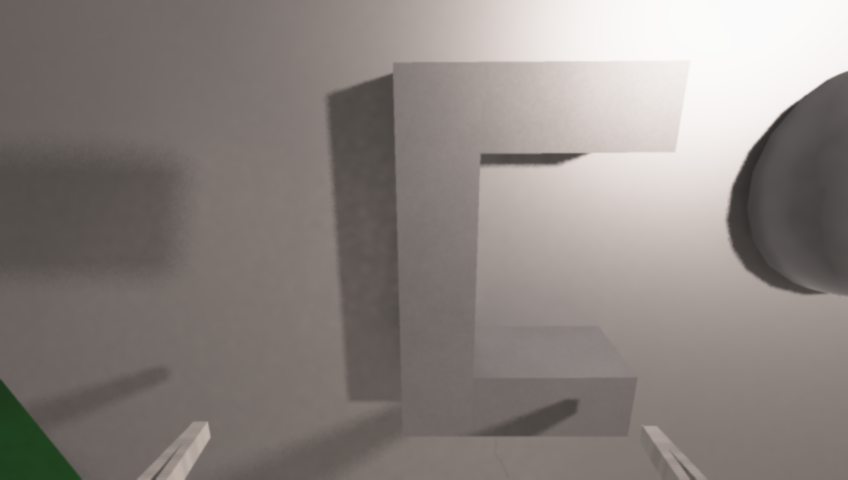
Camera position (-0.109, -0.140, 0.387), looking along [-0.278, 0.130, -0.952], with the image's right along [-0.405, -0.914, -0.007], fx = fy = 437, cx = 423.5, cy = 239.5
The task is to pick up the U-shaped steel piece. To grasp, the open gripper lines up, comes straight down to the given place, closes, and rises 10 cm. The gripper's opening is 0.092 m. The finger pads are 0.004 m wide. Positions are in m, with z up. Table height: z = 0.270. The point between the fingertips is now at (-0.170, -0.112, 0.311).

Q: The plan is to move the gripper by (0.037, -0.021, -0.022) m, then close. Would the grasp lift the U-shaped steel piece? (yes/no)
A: yes

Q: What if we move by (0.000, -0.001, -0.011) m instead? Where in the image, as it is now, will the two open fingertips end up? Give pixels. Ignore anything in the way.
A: (233, 395) and (622, 399)
